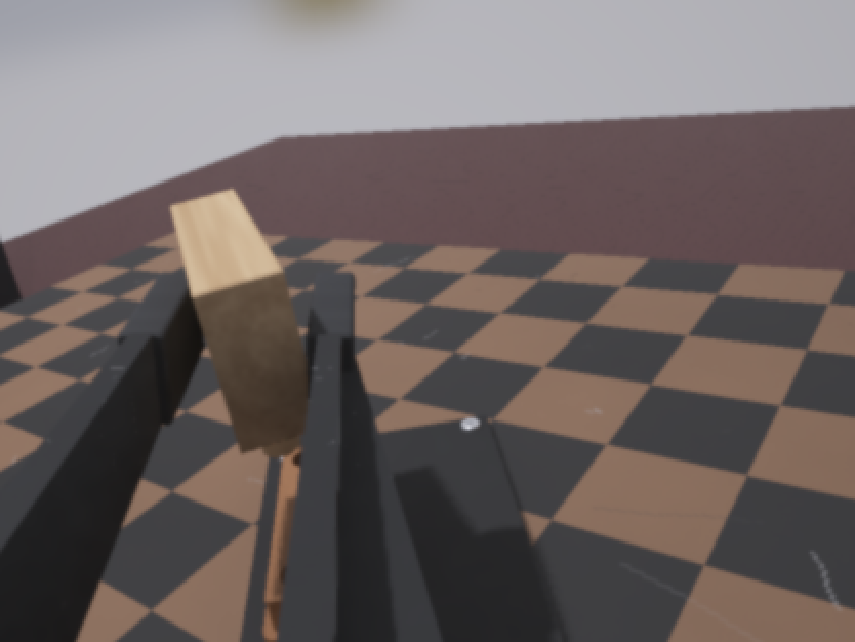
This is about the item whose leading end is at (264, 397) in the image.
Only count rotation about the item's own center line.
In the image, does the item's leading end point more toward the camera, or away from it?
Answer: away
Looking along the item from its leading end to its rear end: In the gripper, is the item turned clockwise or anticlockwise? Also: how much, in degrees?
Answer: clockwise, 16 degrees
